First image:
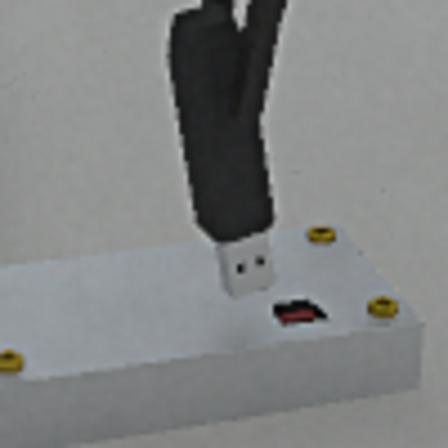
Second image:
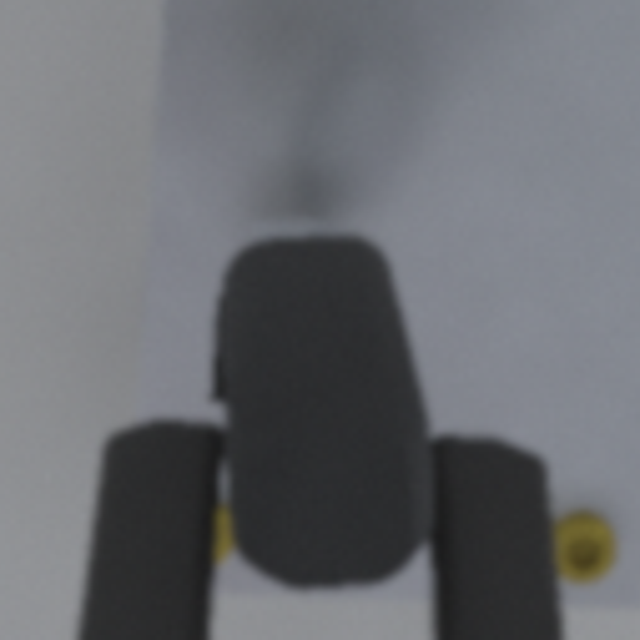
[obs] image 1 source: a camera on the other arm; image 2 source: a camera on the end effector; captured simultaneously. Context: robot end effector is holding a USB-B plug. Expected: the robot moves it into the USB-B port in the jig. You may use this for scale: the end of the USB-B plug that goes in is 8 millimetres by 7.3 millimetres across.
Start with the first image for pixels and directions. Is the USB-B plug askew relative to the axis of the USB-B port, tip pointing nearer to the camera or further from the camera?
further
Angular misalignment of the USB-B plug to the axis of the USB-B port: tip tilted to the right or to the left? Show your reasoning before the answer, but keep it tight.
Tip at [245, 284]
30 mm back along its center line: [220, 127]
If it were straight, that would be at [251, 122]
The difference has a component of 30.7 px to the left
At about 6.14 px/mm, that's 30.7 / 6.14 = 5.0 mm
Its rear end leans asin(5.0 / 30) = 10° that way, so its tip points to the right
Answer: right
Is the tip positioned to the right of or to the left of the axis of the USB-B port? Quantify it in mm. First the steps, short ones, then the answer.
Tip at [245, 284], USB-B port at [297, 311]
Gap along the axis ≈ 5.6 mm
Pushed straight in, it lands at [245, 313]
Its miss has a component of 52.7 px to the left
Scale that way ≈ 5.8 px/mm
Offset = 52.7 / 5.8 = 9.1 mm
Answer: 9.1 mm left
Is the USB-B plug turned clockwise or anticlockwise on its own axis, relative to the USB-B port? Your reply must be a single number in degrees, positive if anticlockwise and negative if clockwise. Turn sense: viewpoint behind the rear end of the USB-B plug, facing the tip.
6
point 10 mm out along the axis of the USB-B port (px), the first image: [300, 260]
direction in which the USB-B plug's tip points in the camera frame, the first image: [0.09, 0.88, 0.46]
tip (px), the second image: [302, 273]
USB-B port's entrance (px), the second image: [265, 352]
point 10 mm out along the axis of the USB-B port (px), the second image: [266, 417]
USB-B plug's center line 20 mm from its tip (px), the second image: [313, 353]
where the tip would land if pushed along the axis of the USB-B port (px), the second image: [301, 240]
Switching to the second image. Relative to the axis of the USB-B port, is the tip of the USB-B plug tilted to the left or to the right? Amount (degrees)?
1 deg left
